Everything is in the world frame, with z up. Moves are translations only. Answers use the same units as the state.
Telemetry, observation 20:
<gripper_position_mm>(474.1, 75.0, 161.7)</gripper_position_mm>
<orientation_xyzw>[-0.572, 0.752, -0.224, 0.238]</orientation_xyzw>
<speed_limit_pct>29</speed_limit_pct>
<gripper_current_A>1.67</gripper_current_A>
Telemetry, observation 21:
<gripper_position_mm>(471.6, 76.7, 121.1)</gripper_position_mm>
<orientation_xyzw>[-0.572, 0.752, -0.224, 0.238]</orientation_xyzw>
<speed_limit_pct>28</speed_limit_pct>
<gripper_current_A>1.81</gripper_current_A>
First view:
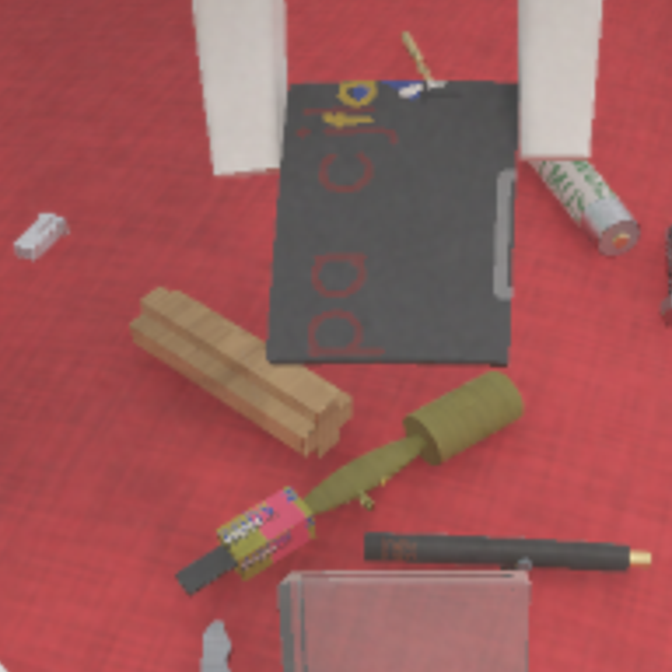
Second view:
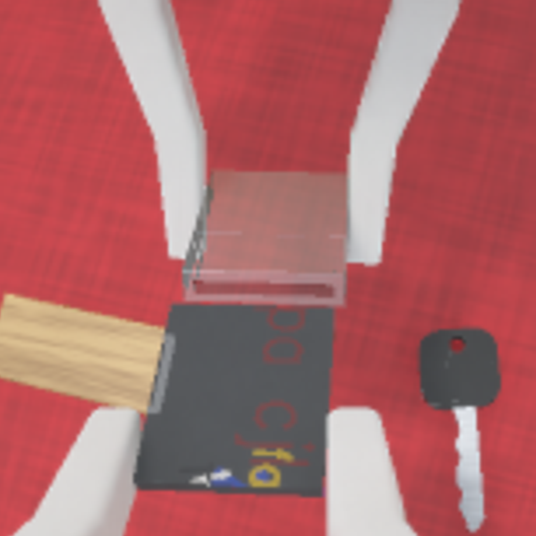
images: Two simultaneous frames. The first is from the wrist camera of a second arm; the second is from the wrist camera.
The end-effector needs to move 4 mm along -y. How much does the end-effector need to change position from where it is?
(0.0, -4.0, 0.0)
